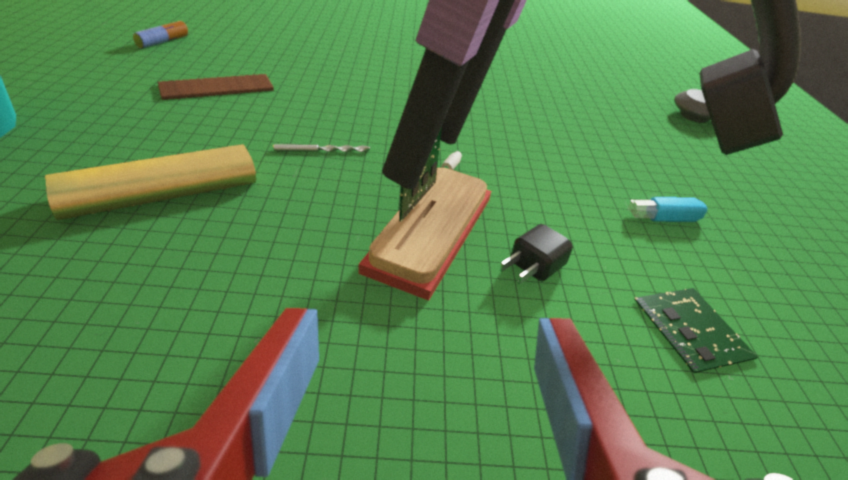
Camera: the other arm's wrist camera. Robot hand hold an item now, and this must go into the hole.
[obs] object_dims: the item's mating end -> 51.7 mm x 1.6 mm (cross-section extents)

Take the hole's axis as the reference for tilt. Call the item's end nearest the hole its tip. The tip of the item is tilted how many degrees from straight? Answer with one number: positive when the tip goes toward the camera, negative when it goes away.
+5°
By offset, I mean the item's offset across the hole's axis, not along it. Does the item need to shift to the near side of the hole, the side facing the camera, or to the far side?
near
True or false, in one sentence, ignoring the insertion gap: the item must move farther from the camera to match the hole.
False, it must not move farther from the camera.
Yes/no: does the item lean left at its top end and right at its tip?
yes
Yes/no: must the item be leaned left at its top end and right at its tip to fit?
no
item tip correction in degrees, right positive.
-2
